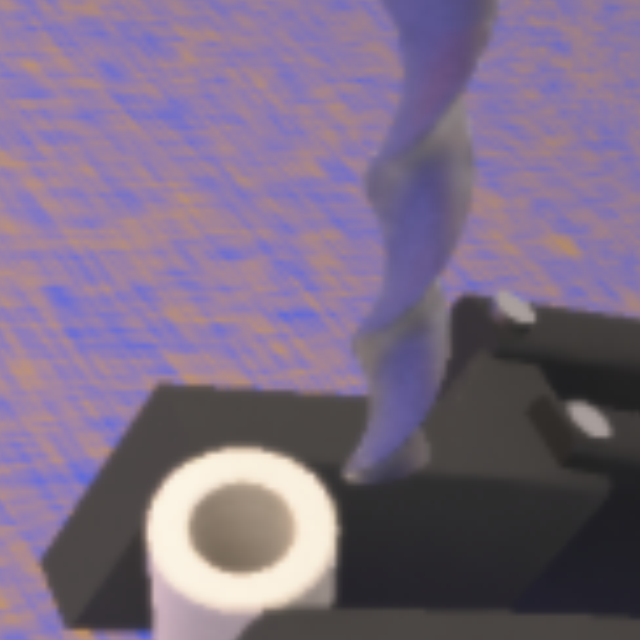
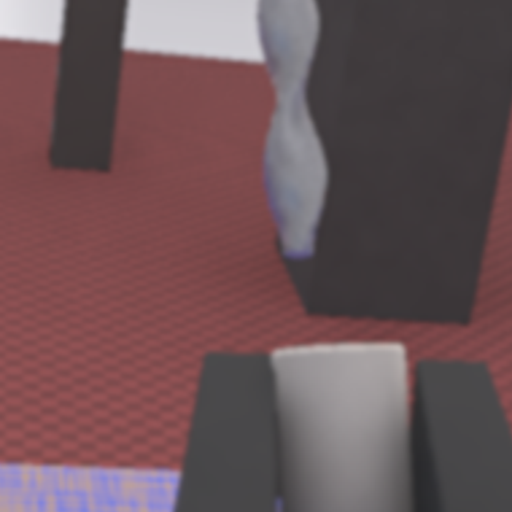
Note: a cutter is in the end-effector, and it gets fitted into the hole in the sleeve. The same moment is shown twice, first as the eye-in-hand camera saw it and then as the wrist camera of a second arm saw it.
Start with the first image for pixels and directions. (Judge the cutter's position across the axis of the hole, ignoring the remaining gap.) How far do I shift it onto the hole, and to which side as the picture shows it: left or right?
10 mm to the left
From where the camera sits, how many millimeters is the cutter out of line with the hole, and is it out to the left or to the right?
10 mm, to the right
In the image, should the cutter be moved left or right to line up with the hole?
Left
